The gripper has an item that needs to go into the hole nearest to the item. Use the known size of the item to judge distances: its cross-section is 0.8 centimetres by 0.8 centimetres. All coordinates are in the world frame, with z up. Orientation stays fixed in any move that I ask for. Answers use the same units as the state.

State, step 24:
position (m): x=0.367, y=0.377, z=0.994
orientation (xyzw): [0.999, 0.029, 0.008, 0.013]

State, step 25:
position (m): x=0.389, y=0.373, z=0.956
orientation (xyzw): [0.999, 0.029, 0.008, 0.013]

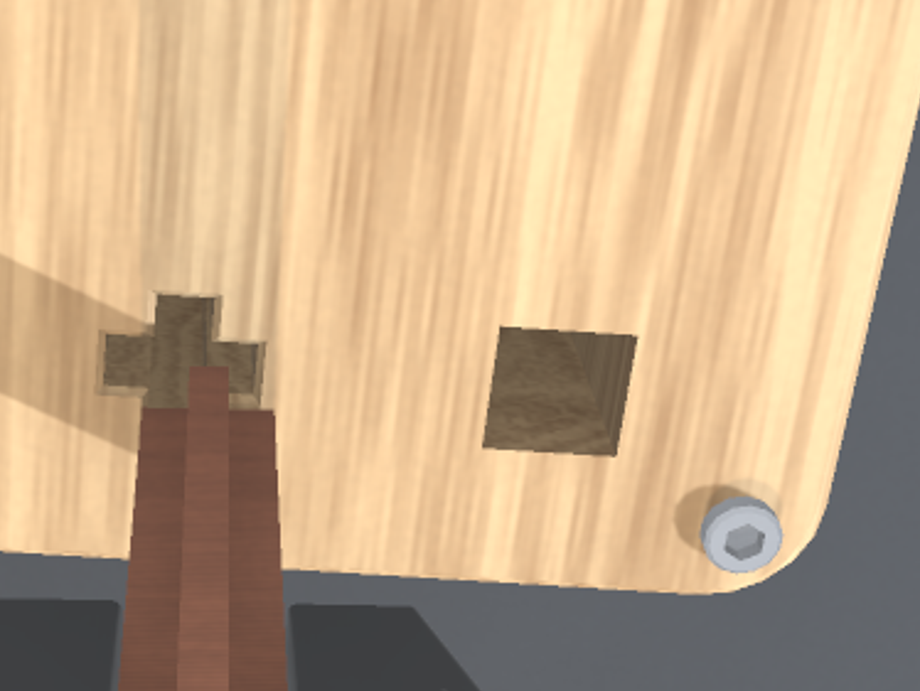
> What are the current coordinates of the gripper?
x=0.389, y=0.373, z=0.956
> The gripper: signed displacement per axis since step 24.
x=0.022, y=-0.004, z=-0.038
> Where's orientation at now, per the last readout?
[0.999, 0.029, 0.008, 0.013]
